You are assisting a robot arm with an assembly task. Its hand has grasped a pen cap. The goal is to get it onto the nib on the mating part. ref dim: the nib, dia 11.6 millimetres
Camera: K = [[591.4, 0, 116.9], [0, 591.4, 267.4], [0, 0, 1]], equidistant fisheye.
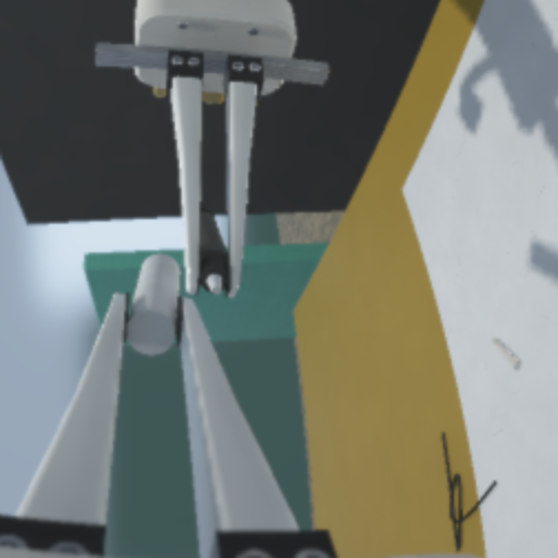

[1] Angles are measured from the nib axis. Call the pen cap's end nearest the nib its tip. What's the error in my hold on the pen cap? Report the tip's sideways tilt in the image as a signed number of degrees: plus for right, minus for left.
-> 3.3°

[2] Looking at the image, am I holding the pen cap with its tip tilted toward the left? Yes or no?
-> No

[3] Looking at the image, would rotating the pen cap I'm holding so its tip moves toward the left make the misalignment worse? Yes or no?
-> No

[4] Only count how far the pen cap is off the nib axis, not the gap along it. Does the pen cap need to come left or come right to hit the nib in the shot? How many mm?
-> Right, 19.7 mm

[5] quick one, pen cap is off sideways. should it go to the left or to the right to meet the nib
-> to the right

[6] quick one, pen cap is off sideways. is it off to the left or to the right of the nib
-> to the left

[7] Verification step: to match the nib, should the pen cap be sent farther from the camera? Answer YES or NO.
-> YES

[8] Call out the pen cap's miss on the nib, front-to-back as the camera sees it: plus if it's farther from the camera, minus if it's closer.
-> -11.5 mm

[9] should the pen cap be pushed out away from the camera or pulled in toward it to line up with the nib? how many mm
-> pushed out away from the camera, 11.5 mm
